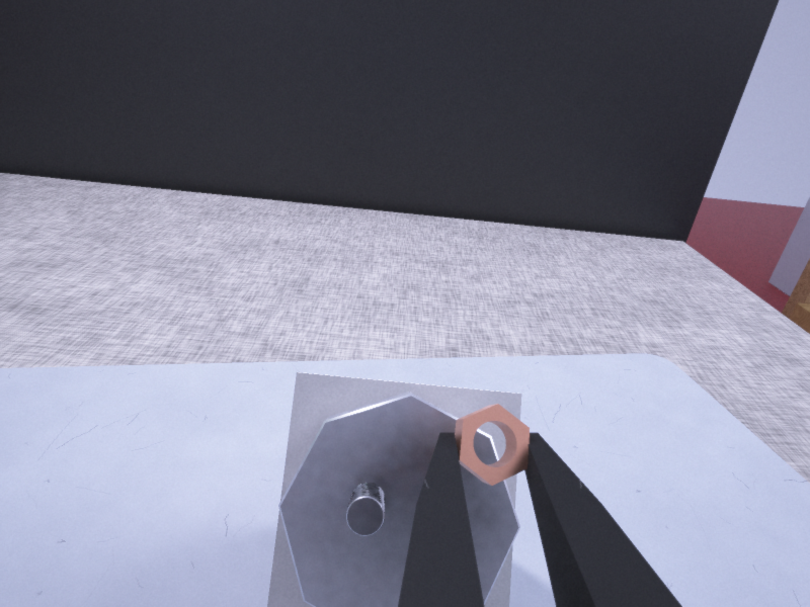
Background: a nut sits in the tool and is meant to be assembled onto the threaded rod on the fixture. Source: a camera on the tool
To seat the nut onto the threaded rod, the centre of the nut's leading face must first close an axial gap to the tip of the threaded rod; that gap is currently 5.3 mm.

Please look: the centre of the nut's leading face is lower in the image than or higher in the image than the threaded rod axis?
Higher

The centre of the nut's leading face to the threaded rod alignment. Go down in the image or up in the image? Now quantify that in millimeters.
19 mm down

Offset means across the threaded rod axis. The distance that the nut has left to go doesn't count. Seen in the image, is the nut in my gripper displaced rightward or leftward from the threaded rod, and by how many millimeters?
Rightward, 30 mm

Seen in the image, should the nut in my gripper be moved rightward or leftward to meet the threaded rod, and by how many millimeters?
Leftward, 30 mm

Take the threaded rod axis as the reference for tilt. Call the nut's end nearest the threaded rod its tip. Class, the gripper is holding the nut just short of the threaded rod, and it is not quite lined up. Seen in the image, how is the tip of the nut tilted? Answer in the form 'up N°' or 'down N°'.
down 6.5°

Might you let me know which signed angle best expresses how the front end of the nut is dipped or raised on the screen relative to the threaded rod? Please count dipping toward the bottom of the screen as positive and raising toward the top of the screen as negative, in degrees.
+6.5°

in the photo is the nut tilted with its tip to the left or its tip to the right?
left

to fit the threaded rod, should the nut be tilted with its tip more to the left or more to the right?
right
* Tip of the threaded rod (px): (365, 516)
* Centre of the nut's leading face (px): (485, 442)
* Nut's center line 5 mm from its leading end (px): (491, 443)
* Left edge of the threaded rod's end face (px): (346, 516)
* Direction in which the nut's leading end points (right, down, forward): [-0.10, 0.25, 0.96]
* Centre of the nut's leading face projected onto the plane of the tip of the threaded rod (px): (481, 440)
